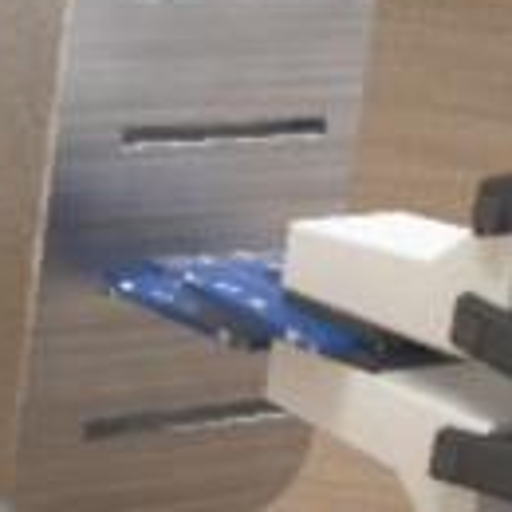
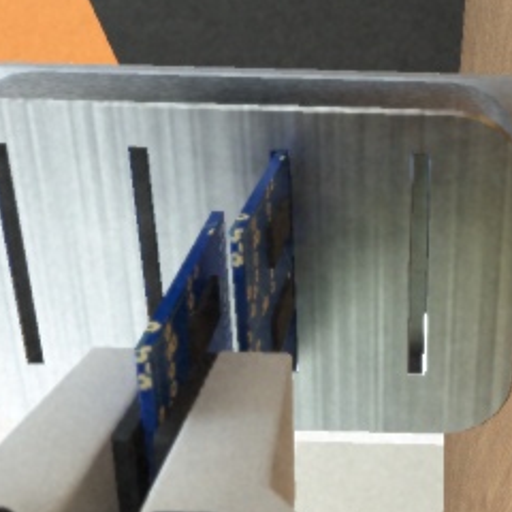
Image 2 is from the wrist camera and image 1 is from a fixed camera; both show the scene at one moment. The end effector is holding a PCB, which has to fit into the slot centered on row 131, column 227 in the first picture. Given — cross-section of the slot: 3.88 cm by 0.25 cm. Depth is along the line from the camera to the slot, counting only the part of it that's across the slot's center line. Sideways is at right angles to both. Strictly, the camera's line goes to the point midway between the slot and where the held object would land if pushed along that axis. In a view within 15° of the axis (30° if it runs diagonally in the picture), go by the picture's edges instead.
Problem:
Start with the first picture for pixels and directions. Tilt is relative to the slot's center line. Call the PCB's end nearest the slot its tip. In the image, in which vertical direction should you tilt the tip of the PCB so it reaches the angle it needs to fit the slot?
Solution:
Down
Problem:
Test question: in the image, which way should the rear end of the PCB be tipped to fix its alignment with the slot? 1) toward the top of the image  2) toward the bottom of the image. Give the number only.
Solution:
1
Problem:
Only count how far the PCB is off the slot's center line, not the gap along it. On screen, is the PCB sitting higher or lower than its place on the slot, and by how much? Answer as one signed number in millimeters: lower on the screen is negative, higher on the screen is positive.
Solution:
-15.4 mm
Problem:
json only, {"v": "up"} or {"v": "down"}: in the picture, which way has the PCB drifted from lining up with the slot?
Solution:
{"v": "down"}
